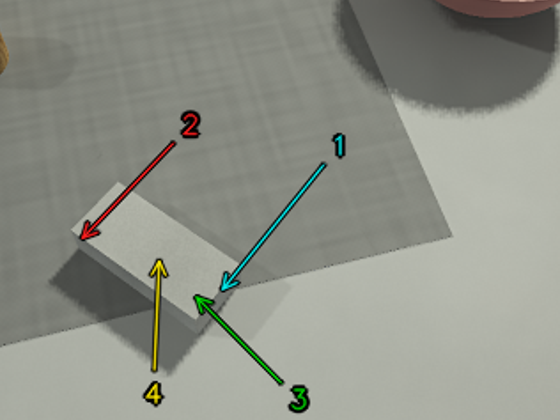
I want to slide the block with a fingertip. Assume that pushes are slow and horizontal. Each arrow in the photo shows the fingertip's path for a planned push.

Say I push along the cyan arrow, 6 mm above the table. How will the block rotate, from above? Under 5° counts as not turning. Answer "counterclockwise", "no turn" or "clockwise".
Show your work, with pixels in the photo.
The push goes from [323, 164] to [222, 289].
In the photo, it goes mostly down.
The center of mass is at [156, 256].
The push's line passes right of the center of mass.
Pushing down, right of the center of mass, turns it clockwise.
Answer: clockwise
